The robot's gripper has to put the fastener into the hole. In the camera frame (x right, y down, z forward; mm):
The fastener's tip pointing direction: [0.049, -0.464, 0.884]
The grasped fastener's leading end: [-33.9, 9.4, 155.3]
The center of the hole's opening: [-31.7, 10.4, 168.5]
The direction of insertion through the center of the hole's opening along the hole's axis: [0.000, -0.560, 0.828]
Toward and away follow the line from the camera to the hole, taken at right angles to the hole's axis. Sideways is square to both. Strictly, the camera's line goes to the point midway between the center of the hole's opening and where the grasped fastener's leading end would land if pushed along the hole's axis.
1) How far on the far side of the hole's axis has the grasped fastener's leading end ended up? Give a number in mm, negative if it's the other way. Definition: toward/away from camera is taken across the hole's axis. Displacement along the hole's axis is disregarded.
-7

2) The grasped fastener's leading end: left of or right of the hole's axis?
left

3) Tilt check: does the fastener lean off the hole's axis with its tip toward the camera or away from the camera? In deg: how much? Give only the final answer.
5.2° away

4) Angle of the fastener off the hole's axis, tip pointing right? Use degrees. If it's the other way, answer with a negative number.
+4.6
